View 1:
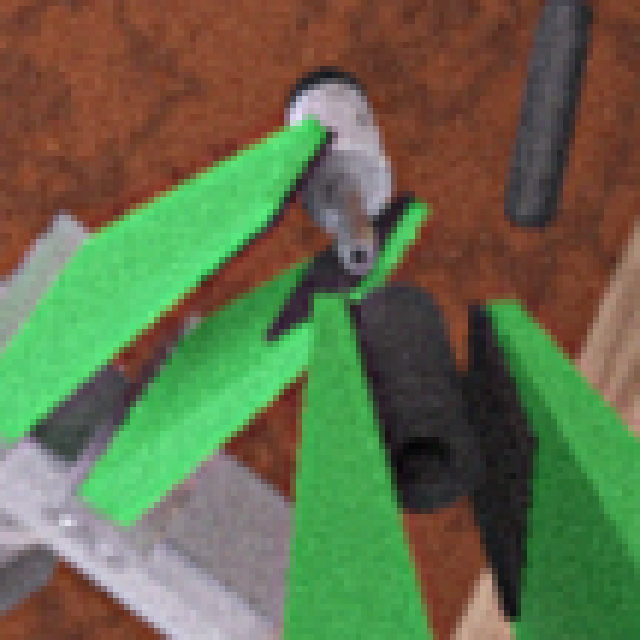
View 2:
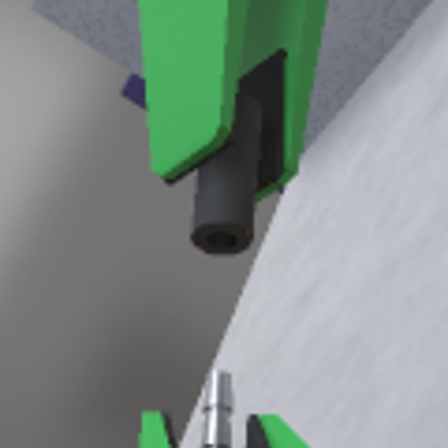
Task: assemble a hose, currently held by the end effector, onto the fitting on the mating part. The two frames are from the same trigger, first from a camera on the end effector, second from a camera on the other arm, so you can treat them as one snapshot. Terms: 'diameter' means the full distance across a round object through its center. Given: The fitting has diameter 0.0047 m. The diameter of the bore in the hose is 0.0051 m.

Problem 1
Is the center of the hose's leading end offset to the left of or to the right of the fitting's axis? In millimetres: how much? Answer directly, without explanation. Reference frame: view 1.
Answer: Right, 2.0 mm

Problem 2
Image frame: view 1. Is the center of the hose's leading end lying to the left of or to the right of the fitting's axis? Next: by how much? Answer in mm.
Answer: Right, 2.0 mm

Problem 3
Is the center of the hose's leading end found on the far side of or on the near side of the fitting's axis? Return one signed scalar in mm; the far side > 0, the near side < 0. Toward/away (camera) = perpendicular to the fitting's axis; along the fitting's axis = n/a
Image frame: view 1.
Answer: -2.0

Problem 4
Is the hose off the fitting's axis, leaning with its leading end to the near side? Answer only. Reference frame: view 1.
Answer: Yes

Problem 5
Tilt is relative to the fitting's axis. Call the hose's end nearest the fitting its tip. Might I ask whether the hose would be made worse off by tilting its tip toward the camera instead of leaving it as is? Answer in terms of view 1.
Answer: Yes
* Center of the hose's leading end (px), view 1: (394, 328)
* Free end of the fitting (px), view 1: (359, 257)
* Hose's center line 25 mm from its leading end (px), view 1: (421, 451)
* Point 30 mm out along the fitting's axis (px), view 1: (381, 362)
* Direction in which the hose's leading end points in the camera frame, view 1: [0.01, -0.37, 0.93]
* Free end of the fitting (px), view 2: (219, 376)
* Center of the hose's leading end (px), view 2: (221, 240)
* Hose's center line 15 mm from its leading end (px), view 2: (227, 167)
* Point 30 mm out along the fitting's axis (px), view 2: (226, 216)
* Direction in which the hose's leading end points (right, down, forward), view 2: [-0.13, 0.91, -0.40]
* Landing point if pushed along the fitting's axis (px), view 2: (214, 384)
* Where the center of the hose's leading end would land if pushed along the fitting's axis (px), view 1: (372, 237)

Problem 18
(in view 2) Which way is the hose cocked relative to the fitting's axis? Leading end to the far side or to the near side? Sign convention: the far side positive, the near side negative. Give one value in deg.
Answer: 1.8
